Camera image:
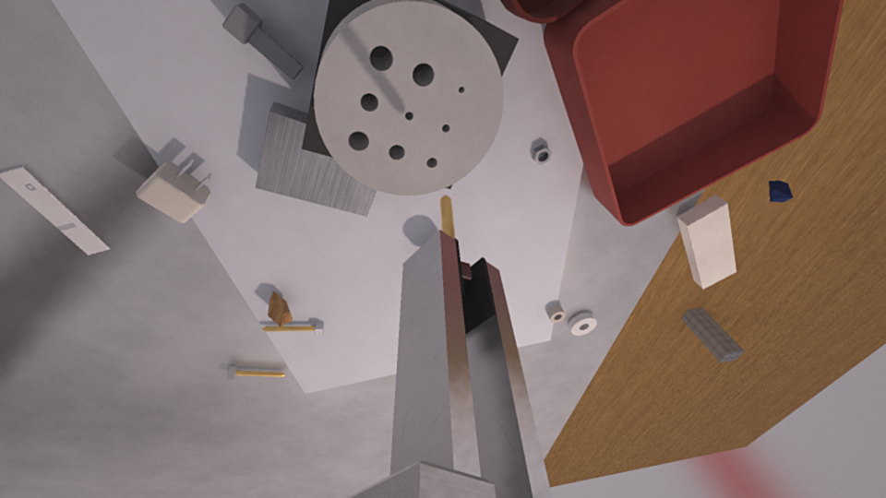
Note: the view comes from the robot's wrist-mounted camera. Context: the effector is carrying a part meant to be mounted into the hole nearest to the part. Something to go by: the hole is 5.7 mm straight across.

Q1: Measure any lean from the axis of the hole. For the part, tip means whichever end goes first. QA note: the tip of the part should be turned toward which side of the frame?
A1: Left
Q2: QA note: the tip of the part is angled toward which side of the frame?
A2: Right
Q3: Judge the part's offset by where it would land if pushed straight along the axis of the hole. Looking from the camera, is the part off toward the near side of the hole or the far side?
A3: Far side
